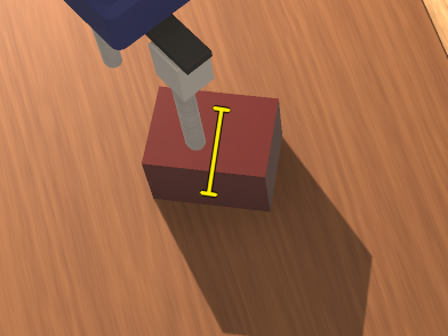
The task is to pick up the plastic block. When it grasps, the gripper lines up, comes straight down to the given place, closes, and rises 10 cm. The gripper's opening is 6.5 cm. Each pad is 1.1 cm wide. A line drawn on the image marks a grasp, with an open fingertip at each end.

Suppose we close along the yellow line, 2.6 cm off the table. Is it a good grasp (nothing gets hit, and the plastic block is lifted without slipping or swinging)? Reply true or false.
true
